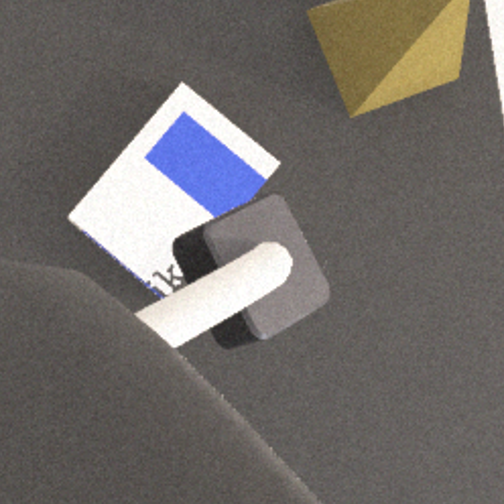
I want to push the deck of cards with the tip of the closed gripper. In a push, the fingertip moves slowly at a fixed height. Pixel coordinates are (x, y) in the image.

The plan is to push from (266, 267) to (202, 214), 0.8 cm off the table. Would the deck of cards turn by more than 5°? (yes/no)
no
